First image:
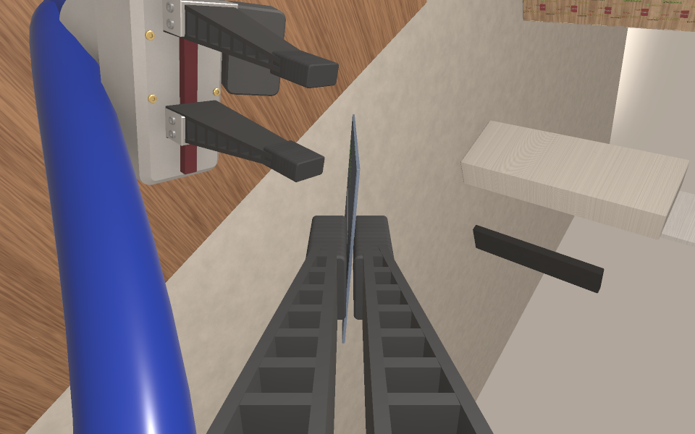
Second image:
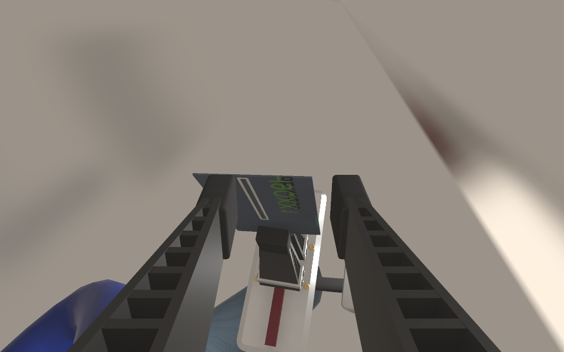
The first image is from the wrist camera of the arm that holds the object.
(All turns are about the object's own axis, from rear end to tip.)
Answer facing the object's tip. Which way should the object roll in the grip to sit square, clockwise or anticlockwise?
Clockwise
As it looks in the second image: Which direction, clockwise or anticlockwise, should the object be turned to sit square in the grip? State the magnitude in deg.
Clockwise, 4°
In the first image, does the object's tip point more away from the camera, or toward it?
Away
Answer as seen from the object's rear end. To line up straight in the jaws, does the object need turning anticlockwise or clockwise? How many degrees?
Anticlockwise, 4°
